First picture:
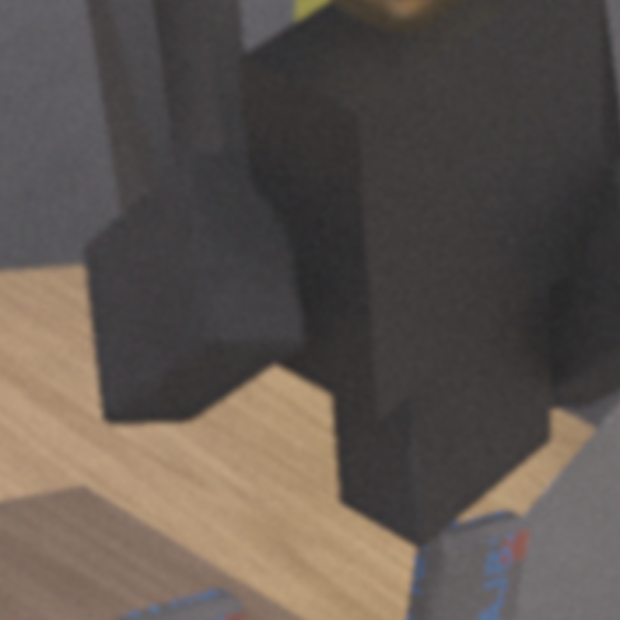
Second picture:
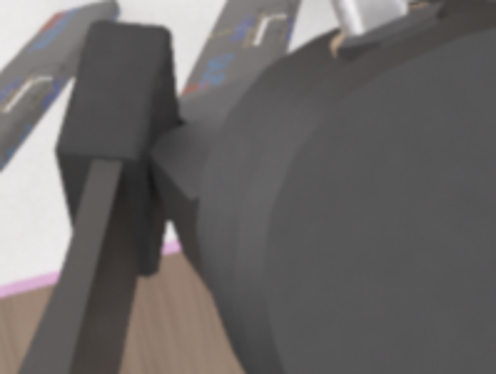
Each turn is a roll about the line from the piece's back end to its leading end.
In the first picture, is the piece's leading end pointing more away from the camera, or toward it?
away
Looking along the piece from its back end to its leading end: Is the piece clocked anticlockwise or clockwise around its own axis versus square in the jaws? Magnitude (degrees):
anticlockwise, 26°
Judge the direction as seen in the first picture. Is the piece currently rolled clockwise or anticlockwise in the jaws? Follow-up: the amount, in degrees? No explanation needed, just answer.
anticlockwise, 26°
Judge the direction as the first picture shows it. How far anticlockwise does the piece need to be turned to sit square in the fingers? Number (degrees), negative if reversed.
-26
